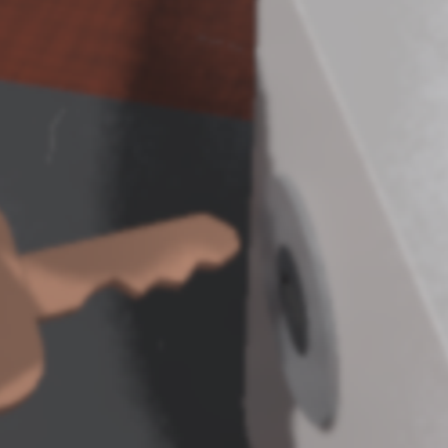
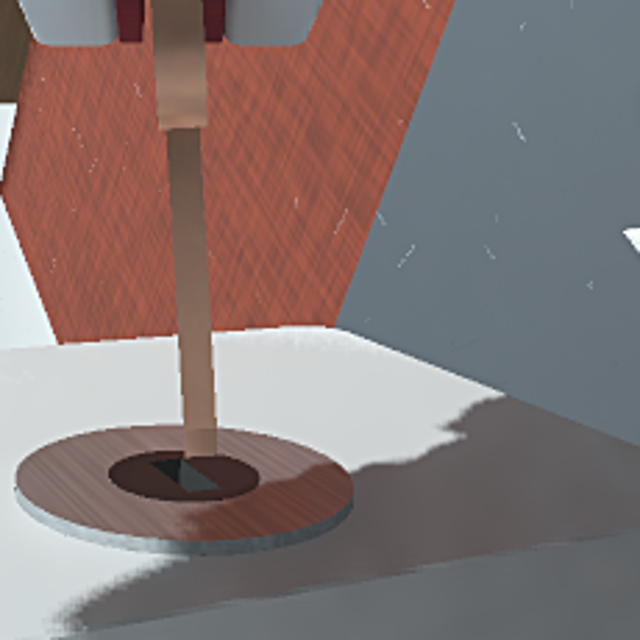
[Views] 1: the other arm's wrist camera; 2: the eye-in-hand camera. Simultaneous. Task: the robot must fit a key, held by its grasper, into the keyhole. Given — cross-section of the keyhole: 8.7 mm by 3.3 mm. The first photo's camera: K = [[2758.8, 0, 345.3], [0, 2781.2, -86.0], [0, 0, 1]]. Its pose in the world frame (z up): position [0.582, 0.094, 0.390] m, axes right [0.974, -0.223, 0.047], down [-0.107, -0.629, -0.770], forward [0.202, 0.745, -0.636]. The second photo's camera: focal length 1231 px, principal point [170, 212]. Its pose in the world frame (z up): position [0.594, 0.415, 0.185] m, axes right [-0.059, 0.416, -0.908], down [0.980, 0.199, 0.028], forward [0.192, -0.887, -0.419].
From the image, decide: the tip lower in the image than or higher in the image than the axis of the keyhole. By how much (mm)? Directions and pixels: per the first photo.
8.3 mm higher

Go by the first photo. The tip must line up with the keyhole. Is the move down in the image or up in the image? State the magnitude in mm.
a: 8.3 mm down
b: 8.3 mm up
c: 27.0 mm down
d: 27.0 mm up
a

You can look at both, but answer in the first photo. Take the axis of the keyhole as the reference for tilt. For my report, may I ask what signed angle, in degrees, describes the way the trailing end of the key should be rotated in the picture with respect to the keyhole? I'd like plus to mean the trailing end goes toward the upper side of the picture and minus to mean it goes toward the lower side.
+2°

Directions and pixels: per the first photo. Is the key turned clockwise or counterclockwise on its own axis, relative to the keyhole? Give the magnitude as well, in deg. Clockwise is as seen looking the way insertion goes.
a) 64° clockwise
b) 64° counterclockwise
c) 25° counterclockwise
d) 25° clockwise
d

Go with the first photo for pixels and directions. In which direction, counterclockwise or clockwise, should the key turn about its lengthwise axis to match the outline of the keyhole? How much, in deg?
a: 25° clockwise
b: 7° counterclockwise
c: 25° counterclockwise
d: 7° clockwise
c

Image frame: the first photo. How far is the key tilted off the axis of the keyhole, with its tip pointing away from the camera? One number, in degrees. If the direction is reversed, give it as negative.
6

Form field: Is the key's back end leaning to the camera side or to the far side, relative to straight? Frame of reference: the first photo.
The back end leans 6° to the camera side.

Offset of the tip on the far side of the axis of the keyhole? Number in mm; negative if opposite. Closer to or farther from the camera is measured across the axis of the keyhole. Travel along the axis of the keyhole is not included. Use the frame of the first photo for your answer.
3.8

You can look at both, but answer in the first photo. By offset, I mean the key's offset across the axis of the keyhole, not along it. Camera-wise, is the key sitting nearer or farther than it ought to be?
farther

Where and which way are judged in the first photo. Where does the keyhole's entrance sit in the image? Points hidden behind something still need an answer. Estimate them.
[292, 300]

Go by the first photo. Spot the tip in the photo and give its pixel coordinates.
[234, 242]

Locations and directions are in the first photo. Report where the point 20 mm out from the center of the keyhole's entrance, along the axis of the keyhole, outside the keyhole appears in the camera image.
[134, 331]

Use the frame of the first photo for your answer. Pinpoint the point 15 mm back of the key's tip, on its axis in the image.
[120, 268]

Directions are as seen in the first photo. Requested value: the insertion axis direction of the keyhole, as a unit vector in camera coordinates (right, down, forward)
[0.95, -0.15, 0.26]

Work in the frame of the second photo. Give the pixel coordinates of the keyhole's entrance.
[184, 475]

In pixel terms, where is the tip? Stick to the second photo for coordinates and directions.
[201, 452]

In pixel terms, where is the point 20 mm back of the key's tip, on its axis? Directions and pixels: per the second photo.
[187, 216]

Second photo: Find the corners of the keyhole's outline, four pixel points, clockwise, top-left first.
[148, 462], [180, 458], [221, 488], [188, 492]

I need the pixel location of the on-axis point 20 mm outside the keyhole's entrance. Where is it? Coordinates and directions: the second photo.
[190, 261]

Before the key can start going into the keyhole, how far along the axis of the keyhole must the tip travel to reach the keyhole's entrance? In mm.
5.2 mm

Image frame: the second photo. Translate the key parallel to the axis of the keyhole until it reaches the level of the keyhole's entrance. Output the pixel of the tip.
[199, 511]

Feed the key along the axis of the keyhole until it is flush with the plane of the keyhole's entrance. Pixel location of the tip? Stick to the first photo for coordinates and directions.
[274, 234]

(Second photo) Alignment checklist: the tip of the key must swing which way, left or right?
left

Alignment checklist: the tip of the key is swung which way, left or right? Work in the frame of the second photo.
right

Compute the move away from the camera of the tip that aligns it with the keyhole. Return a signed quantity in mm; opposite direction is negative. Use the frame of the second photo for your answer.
9.0
